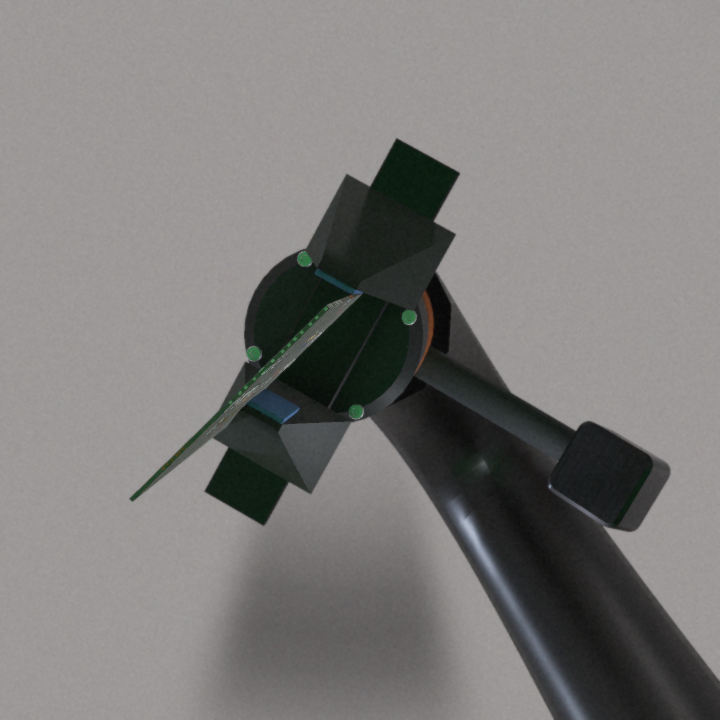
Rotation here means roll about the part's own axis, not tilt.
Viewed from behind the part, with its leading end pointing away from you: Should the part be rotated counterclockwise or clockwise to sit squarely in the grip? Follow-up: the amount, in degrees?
Clockwise, 17°
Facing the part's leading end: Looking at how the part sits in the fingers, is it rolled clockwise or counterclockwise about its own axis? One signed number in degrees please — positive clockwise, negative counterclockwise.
17
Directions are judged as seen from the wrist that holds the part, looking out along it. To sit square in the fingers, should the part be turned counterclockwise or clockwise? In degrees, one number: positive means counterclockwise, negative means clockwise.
-17
